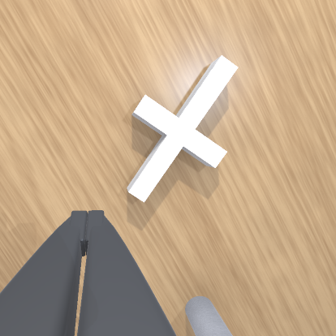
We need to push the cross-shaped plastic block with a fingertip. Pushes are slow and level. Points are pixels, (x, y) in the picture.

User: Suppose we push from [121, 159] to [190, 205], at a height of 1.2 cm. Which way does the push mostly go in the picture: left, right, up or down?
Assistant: right

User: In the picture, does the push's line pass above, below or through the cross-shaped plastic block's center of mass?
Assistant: Below it

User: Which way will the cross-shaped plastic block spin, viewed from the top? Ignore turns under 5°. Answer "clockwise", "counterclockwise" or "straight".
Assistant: counterclockwise
